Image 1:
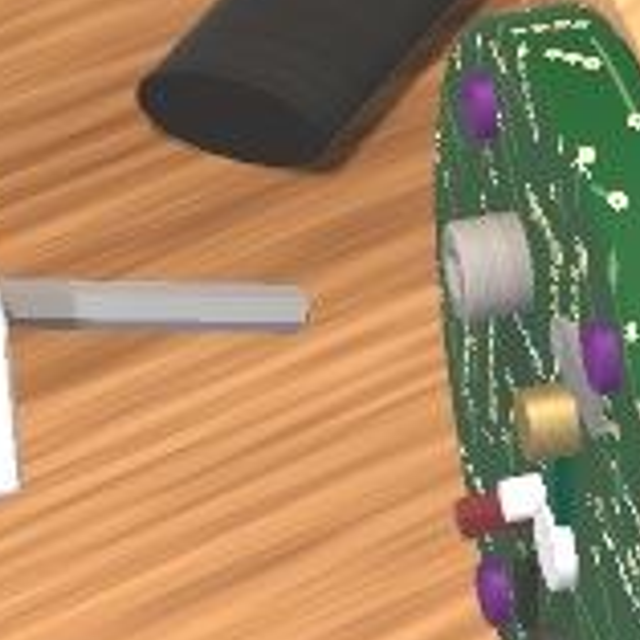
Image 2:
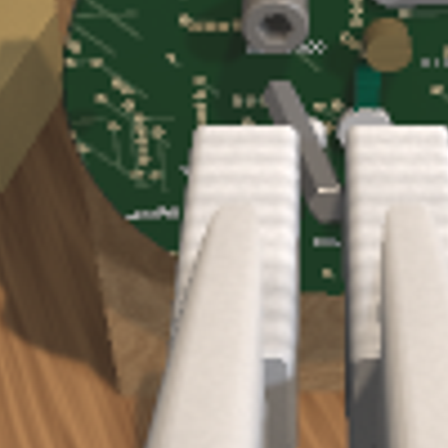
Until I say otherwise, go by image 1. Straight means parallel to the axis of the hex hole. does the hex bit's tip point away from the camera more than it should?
yes
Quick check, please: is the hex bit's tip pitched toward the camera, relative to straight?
No
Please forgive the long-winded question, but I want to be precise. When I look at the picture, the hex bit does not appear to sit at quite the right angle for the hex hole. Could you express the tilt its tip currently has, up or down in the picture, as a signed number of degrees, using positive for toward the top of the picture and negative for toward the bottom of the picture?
-10°
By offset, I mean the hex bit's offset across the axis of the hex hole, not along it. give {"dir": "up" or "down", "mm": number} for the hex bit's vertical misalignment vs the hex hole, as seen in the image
{"dir": "down", "mm": 0.6}
